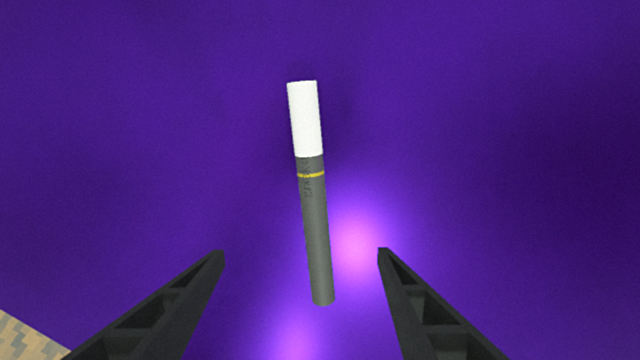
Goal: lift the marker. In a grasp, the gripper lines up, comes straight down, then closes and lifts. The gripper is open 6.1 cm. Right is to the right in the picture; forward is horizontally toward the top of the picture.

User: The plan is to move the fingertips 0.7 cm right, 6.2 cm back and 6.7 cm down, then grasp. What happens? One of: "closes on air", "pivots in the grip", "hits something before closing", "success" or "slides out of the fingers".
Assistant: success
